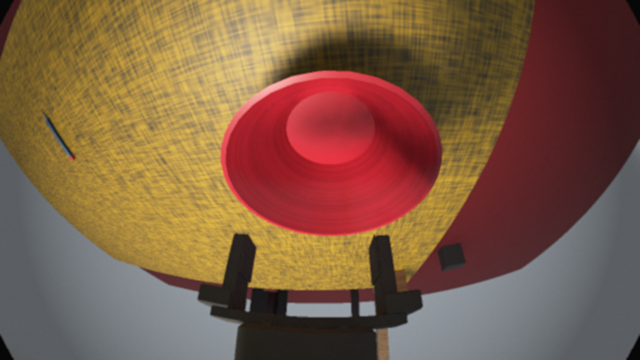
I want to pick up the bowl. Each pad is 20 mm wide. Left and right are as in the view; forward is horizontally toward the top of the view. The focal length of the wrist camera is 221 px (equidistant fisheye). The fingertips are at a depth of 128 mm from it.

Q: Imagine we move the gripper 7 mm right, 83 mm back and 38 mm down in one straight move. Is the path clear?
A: Yes.
